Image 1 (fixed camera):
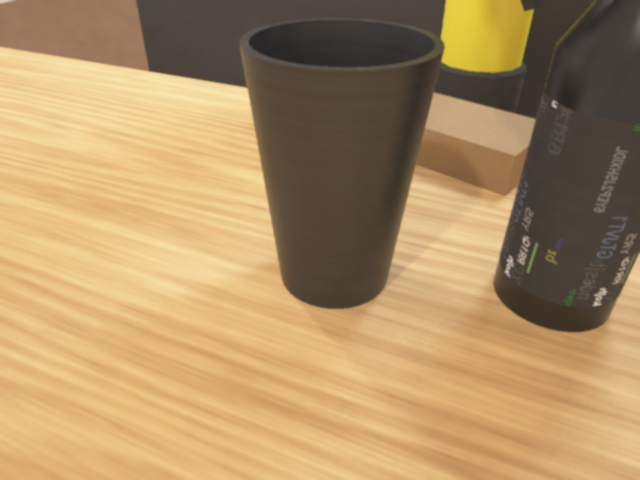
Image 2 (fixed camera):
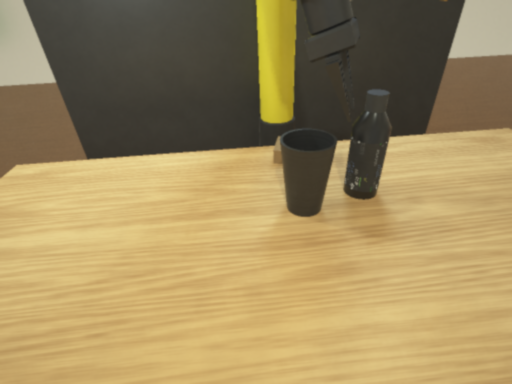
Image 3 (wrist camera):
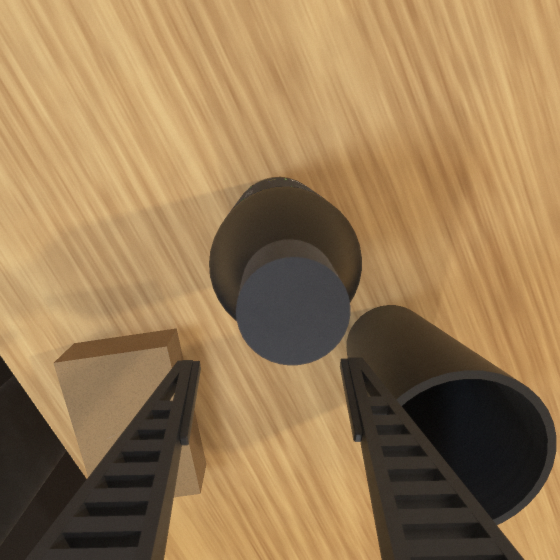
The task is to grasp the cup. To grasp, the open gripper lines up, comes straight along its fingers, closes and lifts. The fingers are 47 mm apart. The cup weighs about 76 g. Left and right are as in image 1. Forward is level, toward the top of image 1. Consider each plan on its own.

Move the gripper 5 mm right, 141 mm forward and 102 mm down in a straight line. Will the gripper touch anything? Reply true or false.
true

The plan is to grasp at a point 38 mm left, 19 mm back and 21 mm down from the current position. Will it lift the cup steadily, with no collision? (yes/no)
no

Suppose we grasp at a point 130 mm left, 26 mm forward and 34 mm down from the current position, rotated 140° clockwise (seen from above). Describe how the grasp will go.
A finger hits the cup on the way in.

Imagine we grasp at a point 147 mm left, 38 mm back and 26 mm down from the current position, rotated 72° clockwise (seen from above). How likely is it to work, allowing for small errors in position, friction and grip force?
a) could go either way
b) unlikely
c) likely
b

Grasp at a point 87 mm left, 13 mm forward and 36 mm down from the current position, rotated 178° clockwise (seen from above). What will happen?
It's held firmly, and lifts cleanly.

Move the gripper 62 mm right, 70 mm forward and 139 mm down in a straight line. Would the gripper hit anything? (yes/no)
yes

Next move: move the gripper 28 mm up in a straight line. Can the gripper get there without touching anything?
Yes.

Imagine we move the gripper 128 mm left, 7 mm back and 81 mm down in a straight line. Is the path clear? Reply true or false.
false
